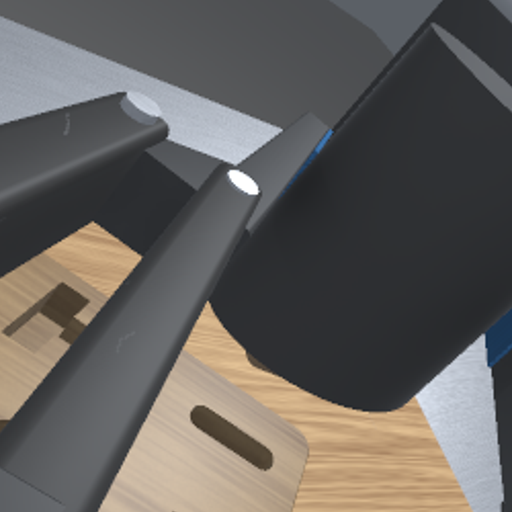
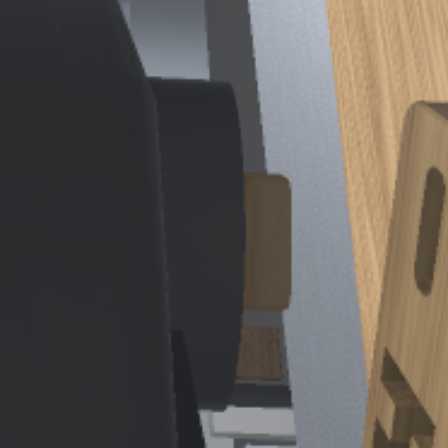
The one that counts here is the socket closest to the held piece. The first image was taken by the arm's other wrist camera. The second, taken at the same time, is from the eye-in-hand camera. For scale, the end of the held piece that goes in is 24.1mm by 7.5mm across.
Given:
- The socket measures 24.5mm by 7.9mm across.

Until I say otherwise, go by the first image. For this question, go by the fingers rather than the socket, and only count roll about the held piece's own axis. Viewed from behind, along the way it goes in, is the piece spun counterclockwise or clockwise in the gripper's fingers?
counterclockwise

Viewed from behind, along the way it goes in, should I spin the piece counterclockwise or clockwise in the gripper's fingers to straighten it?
clockwise

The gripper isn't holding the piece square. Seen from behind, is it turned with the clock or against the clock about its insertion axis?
It's turned against the clock.

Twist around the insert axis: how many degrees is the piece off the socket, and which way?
21°, counterclockwise

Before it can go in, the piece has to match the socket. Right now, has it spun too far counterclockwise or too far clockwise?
counterclockwise

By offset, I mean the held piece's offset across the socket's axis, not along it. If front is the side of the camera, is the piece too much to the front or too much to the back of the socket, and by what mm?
Too much to the front, 2.3 mm.

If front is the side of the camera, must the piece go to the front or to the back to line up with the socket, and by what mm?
To the back, 2.3 mm.

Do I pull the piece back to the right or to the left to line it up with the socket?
right

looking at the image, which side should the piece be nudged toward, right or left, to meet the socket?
right

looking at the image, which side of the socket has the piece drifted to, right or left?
left
